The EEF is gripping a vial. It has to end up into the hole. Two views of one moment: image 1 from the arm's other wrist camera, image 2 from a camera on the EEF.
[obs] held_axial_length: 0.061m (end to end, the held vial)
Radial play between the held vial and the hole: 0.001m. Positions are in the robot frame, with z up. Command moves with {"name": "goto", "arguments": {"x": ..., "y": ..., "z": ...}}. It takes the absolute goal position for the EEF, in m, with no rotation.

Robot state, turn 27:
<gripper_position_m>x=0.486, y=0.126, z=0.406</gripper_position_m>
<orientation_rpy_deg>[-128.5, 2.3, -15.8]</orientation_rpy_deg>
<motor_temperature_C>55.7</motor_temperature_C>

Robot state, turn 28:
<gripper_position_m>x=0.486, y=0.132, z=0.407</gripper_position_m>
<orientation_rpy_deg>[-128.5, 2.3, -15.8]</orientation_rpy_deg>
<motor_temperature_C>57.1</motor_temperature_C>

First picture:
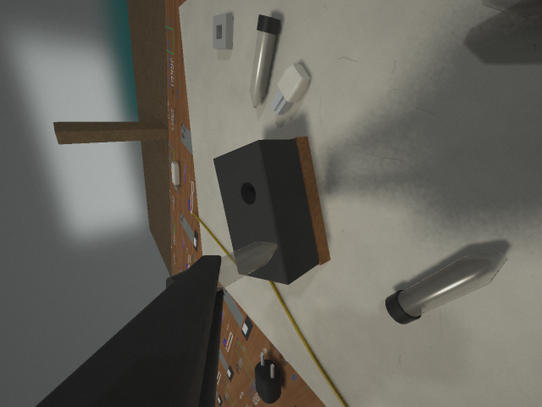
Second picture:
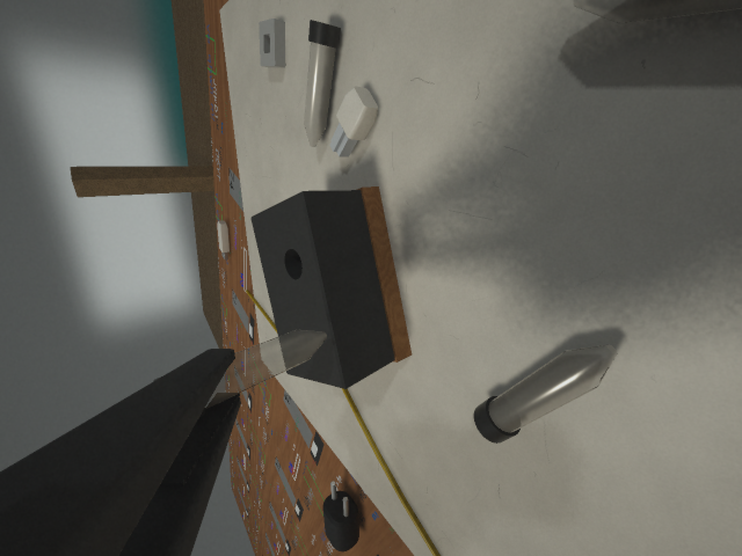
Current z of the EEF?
0.407 m

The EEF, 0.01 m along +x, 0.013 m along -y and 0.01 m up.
{"name": "goto", "arguments": {"x": 0.496, "y": 0.119, "z": 0.417}}
